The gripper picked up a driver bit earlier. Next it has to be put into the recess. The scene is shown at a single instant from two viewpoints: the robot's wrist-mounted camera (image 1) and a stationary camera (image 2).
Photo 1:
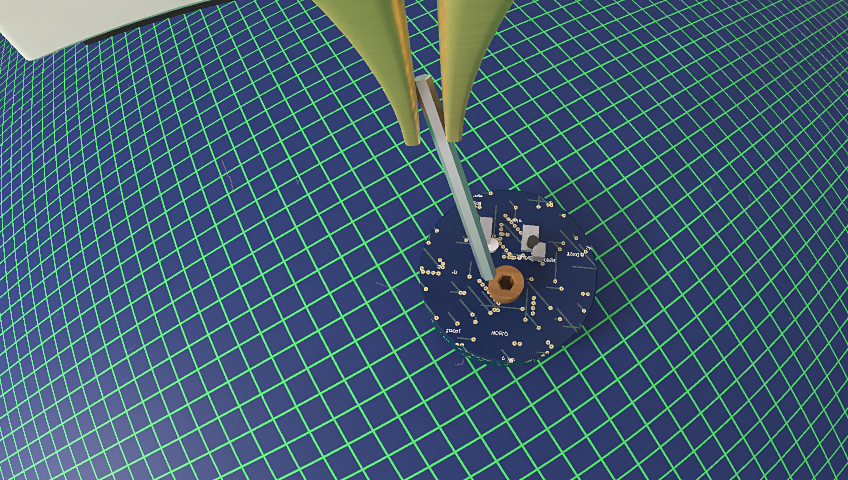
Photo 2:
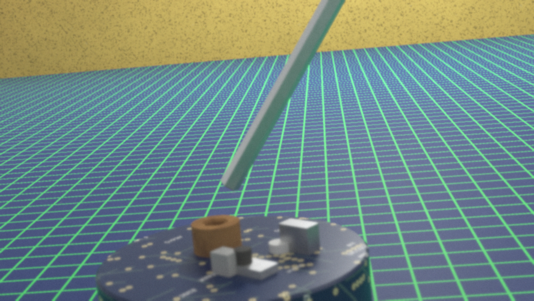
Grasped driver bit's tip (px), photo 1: [489, 276]
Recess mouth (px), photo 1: [506, 282]
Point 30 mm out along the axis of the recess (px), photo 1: [516, 257]
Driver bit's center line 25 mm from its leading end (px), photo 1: [471, 221]
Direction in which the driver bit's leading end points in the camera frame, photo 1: [0.30, 0.74, 0.60]
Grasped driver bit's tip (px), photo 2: [228, 186]
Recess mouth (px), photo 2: [215, 221]
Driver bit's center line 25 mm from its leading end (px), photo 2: [273, 106]
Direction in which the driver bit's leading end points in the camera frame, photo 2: [-0.48, 0.84, 0.23]
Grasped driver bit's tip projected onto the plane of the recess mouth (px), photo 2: [231, 214]
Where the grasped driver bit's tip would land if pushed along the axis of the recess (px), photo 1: [487, 281]
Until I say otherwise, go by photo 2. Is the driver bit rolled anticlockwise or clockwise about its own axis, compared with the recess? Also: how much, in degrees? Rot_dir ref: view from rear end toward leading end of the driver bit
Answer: Anticlockwise, 11°
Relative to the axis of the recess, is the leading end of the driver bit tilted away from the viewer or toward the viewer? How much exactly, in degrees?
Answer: Away, 7°
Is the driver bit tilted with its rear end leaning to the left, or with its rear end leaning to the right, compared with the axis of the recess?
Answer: Right
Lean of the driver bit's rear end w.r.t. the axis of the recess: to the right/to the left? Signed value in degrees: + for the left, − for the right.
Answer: -33
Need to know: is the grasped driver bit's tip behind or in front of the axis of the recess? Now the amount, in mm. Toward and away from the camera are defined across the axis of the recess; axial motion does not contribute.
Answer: Behind, 5 mm
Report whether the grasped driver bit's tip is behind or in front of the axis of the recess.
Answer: Behind
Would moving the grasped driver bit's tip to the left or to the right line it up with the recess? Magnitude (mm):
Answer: Left, 5 mm
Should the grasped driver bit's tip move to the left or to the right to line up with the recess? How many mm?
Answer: Left, 5 mm
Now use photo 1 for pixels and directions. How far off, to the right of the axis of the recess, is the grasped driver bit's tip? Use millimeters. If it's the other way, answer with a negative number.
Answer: -7
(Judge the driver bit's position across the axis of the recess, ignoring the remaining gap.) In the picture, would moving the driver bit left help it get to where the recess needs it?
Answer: No
